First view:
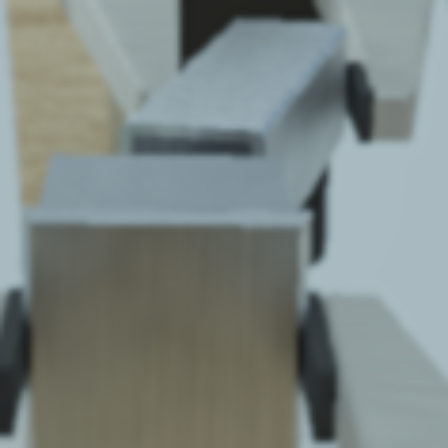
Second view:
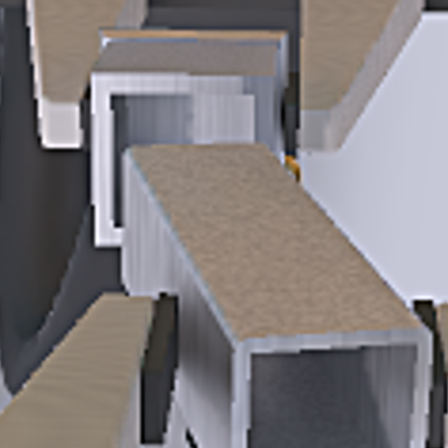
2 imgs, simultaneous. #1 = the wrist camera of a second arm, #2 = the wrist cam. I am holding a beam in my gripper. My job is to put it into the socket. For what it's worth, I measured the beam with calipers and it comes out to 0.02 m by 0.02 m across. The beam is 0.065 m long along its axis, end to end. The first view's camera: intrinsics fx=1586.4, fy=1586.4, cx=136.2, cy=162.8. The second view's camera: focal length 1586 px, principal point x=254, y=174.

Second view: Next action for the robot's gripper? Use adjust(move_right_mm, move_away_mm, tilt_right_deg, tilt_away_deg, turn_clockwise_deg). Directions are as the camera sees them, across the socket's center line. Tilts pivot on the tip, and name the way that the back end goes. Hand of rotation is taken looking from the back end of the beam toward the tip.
adjust(-3.4, 0.9, -15, 4, -2)
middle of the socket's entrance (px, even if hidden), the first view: x=164, y=262
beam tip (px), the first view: x=191, y=197
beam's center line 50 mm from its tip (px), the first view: x=270, y=102
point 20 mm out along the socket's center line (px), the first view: x=165, y=205
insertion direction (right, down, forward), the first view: [-0.02, 0.32, -0.95]
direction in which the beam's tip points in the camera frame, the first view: [-0.29, 0.29, -0.91]
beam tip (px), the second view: x=195, y=214
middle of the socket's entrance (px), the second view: x=182, y=162
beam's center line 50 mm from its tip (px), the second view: x=290, y=363
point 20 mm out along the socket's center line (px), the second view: x=171, y=206
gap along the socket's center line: 23.6 mm
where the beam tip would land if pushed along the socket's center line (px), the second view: x=206, y=161
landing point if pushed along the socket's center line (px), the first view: x=194, y=264
